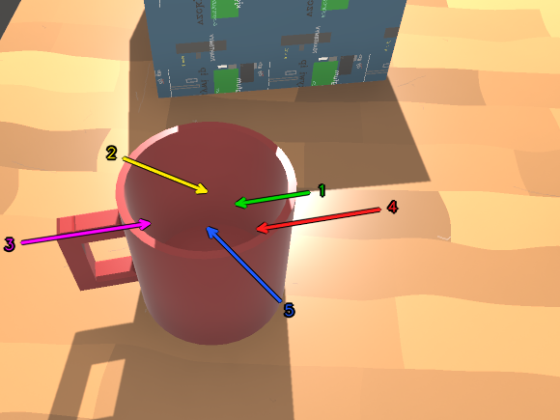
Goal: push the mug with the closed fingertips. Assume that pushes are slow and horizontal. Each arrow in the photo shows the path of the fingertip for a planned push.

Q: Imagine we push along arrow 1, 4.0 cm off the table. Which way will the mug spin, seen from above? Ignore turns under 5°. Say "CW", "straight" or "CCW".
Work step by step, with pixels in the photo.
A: The push goes from (308, 192) to (237, 203).
In the photo, it goes mostly left.
The center of mass is at (198, 246). Projected to the push's height, it's at (196, 236).
The push's line passes above the center of mass.
Pushing left, above the center of mass, turns it counterclockwise.
Answer: CCW
